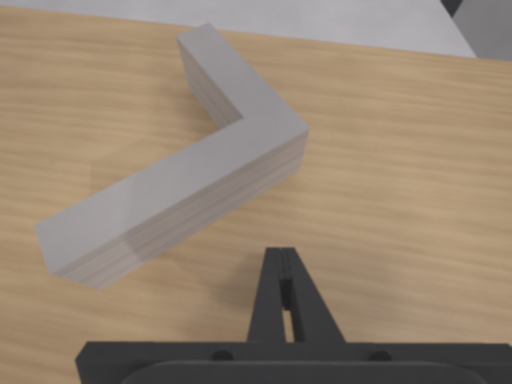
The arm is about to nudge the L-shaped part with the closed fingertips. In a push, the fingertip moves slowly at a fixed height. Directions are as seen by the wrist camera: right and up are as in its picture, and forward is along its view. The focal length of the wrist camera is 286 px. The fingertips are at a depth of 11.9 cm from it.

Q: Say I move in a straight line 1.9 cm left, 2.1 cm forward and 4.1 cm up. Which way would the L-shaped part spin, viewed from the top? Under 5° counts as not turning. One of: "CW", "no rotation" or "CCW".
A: CCW

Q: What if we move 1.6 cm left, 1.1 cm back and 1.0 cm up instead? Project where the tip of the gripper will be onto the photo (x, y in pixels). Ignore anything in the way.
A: (238, 241)

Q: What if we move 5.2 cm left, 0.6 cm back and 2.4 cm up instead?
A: (148, 203)
